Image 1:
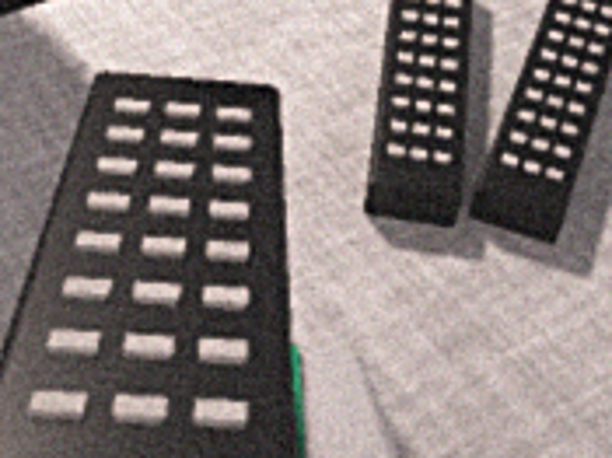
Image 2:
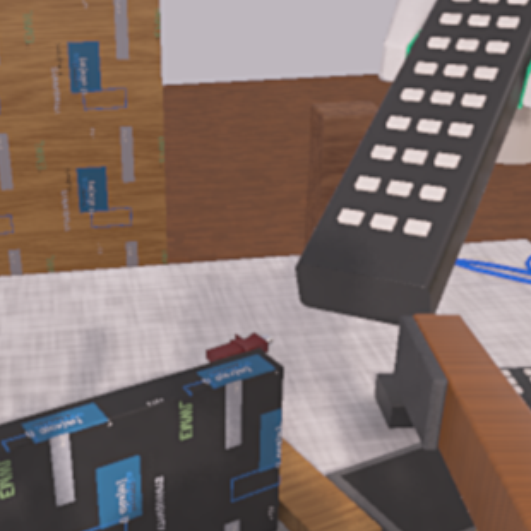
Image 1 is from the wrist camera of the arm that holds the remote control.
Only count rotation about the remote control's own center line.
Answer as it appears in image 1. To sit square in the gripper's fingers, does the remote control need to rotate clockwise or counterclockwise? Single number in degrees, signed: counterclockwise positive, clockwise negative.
7
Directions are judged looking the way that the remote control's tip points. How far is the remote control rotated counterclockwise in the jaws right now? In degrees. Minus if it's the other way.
-7
